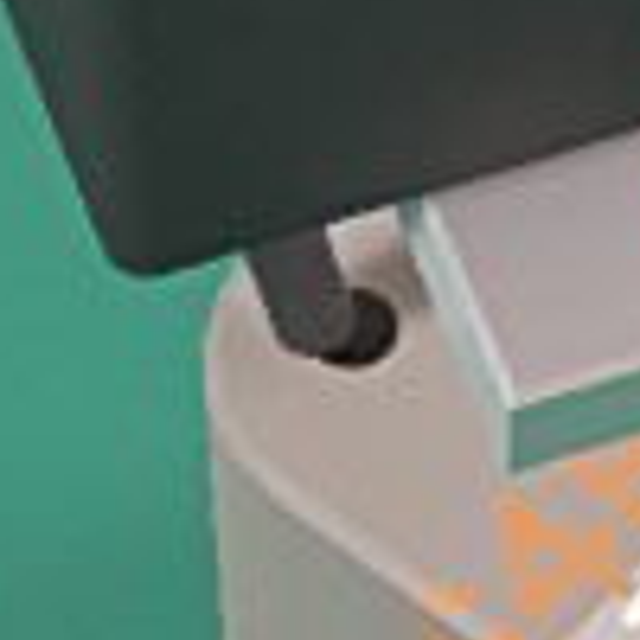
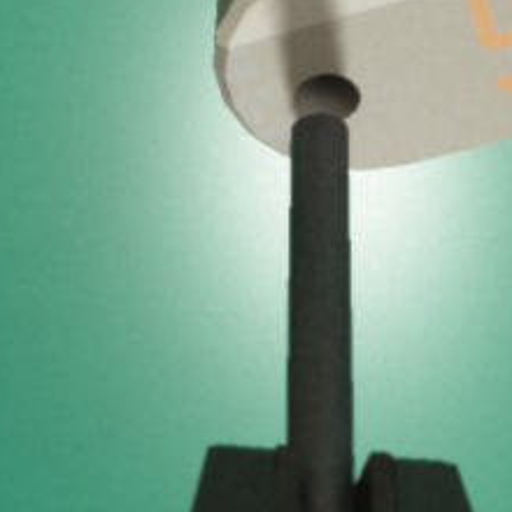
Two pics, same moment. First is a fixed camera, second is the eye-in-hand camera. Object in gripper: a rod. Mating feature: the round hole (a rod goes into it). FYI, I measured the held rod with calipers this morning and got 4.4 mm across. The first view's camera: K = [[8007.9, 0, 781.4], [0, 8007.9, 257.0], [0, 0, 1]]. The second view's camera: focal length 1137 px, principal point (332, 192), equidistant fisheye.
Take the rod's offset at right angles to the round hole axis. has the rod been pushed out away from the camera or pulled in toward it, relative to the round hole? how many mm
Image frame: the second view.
pushed out away from the camera, 1.8 mm
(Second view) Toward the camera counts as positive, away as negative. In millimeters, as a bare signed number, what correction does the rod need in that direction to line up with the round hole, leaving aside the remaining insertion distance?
1.8
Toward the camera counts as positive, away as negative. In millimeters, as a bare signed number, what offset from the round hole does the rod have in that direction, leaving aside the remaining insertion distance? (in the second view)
-1.8
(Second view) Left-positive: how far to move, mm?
-0.7 mm
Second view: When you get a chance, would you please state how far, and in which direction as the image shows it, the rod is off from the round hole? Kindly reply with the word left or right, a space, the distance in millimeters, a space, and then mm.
left 0.7 mm
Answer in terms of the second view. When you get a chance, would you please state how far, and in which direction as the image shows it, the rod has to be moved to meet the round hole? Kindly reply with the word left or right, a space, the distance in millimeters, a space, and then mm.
right 0.7 mm
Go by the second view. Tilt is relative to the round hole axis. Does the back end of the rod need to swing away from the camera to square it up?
No
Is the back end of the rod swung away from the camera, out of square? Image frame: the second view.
Yes
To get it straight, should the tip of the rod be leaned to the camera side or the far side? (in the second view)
Lean it 9.2° to the far side.
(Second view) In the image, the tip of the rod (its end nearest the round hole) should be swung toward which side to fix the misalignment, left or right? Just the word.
left
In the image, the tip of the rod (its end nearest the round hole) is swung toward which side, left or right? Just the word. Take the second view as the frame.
right
